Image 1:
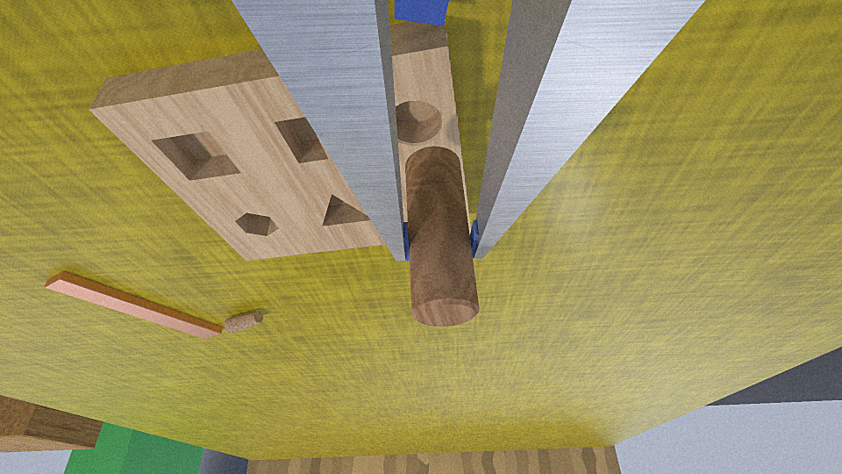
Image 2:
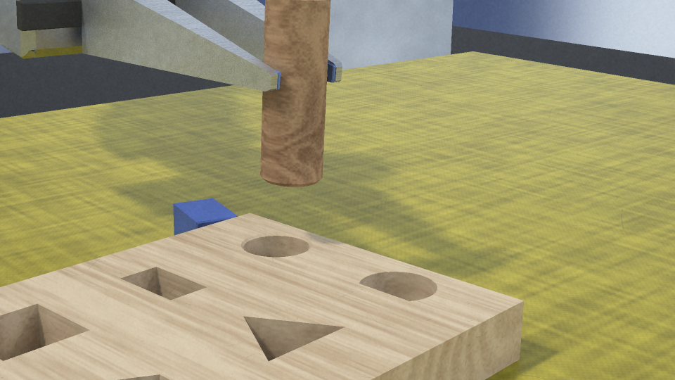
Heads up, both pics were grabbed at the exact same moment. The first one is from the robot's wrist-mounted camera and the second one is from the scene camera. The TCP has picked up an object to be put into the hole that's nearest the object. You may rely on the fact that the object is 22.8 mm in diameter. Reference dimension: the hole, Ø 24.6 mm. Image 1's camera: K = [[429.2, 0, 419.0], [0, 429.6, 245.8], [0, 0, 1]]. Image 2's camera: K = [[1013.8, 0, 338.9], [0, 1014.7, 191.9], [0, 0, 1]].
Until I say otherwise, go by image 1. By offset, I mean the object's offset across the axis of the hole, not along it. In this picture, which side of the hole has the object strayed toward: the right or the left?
It has strayed toward the right.
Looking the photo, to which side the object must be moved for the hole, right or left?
Left
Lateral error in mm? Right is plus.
6.8 mm
